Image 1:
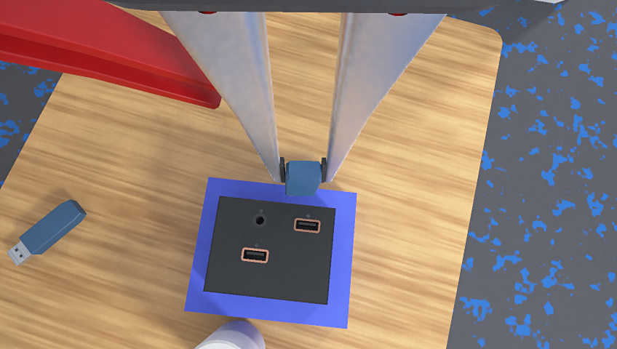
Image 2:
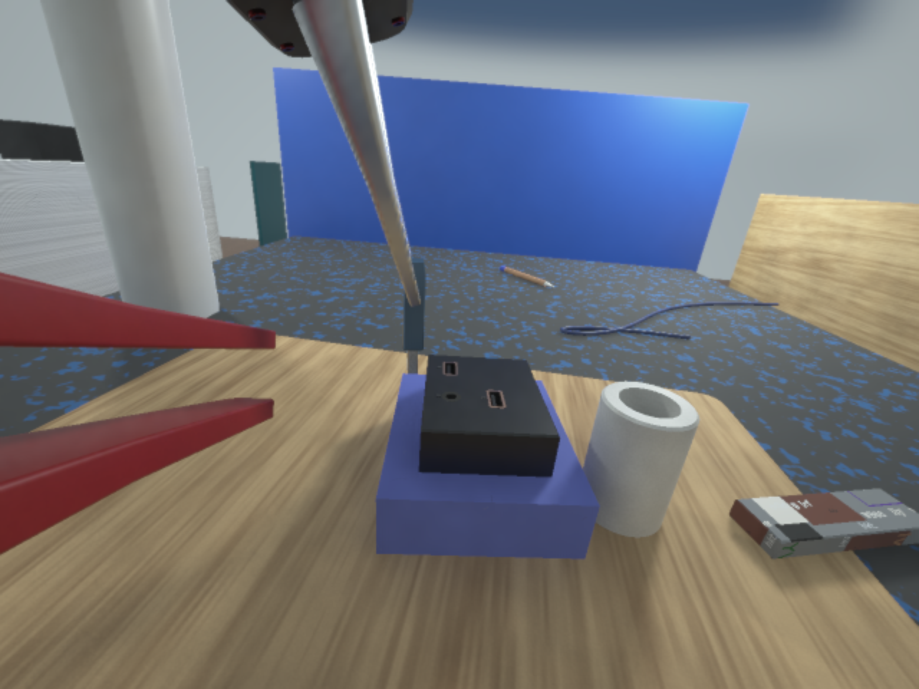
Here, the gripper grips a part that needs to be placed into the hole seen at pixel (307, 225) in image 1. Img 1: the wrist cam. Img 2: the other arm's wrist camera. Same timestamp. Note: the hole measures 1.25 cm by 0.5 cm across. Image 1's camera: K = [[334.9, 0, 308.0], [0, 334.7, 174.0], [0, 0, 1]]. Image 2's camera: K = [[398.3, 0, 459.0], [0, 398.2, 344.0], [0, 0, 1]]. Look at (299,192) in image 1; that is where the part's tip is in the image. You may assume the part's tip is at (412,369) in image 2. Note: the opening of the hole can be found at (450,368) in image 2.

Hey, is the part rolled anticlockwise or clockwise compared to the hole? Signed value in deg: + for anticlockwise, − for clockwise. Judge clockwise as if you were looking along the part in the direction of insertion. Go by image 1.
6
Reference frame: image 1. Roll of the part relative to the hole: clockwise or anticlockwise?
anticlockwise
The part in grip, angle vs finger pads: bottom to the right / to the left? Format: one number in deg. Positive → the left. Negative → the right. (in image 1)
3
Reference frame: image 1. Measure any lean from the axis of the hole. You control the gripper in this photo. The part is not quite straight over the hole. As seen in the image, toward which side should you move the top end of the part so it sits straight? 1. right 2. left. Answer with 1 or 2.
2
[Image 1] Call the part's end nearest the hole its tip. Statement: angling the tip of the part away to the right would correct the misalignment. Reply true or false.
true
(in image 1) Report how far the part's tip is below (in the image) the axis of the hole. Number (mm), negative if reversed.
-18.6
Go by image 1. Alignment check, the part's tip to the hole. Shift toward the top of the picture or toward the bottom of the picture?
down
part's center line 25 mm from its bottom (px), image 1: (301,182)
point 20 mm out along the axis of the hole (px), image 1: (307,221)
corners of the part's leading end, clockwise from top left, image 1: (288,188), (309,188), (309,196), (288,195)
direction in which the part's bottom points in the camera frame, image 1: [-0.07, 0.24, 0.97]
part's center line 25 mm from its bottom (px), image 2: (413,317)
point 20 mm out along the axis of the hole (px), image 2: (453,329)
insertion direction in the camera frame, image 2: [-0.08, 0.92, 0.39]
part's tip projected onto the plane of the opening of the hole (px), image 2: (412,372)
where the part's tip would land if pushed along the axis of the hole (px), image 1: (299,192)
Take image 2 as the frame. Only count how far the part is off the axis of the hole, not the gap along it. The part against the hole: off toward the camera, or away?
toward the camera
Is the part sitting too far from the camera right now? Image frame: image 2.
No
